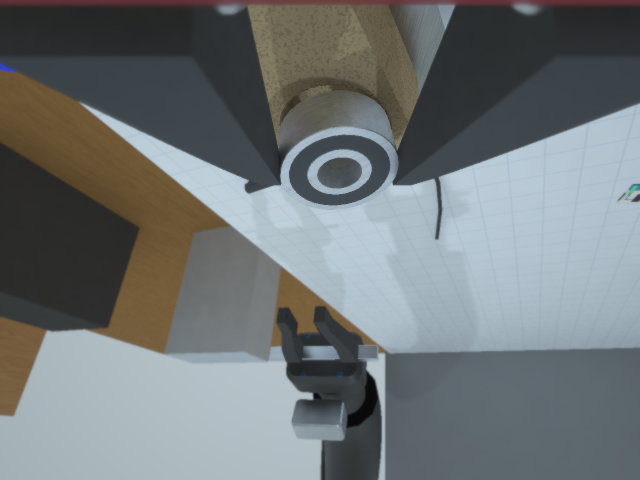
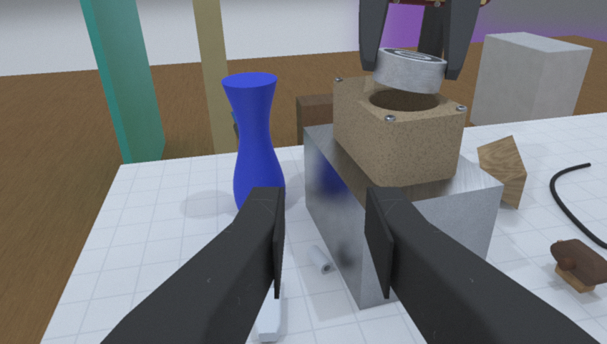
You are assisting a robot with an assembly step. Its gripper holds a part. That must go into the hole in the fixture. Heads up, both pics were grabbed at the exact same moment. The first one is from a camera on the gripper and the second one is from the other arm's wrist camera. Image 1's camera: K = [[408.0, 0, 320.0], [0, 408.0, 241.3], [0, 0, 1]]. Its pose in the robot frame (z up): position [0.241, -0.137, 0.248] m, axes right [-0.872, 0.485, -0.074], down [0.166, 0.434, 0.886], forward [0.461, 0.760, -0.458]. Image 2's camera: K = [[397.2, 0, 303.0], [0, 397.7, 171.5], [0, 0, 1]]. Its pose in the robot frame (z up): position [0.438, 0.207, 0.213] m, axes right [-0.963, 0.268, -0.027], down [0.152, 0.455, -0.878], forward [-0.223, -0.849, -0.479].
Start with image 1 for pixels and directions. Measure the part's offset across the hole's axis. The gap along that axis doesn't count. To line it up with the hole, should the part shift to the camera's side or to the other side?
the other side
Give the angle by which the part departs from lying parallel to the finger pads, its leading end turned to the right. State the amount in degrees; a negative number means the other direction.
-5
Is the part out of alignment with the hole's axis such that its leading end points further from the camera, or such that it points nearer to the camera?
Further
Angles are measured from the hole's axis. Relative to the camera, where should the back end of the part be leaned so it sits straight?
Away from the camera
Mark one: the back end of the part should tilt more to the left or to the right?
left
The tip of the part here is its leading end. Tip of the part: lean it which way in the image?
Right
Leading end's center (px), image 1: (334, 138)
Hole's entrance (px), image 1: (335, 129)
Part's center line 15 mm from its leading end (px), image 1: (338, 165)
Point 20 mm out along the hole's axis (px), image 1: (332, 167)
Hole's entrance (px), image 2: (403, 99)
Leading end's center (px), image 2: (404, 83)
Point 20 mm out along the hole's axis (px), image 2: (406, 69)
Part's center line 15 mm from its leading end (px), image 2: (411, 61)
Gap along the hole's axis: 9.3 mm
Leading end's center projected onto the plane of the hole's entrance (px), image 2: (403, 97)
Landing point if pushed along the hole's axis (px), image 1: (335, 121)
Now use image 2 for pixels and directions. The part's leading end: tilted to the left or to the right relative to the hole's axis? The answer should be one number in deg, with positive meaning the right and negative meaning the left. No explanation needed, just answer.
-9
